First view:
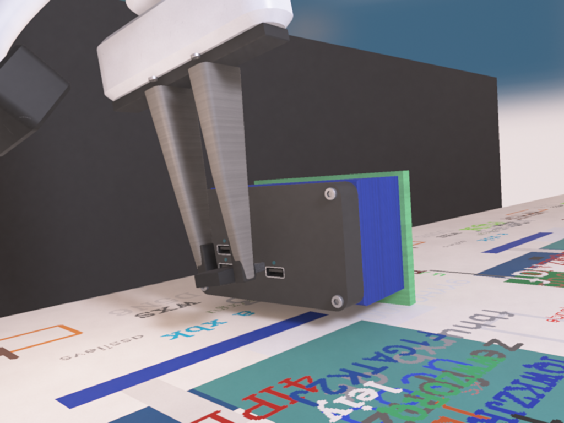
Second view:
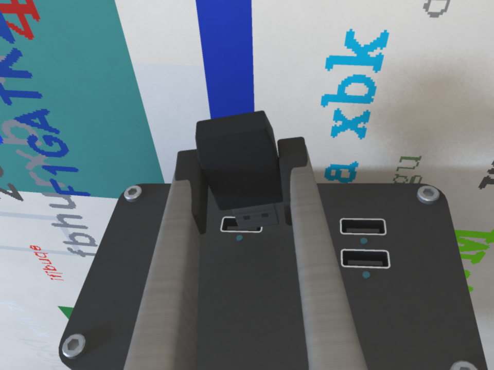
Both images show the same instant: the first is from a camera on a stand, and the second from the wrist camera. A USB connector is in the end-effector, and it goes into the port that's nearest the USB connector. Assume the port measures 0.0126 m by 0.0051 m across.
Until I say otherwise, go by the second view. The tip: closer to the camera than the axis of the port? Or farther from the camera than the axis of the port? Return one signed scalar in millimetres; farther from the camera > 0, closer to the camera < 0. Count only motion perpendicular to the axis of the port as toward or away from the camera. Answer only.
-6

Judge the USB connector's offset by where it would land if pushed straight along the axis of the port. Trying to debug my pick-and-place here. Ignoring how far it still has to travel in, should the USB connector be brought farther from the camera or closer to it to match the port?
Farther

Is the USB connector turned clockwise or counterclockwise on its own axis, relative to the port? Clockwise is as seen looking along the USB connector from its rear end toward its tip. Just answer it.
counterclockwise

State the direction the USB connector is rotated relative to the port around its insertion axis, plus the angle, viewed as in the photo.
counterclockwise, 8°
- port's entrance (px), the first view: (274, 272)
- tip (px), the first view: (256, 267)
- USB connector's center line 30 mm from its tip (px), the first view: (219, 277)
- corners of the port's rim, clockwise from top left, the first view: (265, 267), (283, 268), (284, 277), (266, 276)
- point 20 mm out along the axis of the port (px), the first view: (250, 279)
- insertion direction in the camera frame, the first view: [0.63, -0.09, 0.77]
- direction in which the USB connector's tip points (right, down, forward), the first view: [0.59, -0.08, 0.80]
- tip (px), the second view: (258, 221)
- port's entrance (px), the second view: (241, 224)
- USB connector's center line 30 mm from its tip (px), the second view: (238, 151)
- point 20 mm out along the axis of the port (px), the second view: (231, 183)
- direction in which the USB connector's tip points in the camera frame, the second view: [0.19, 0.65, 0.73]
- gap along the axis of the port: 7 mm
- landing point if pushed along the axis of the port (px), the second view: (261, 234)
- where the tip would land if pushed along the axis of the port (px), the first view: (265, 265)
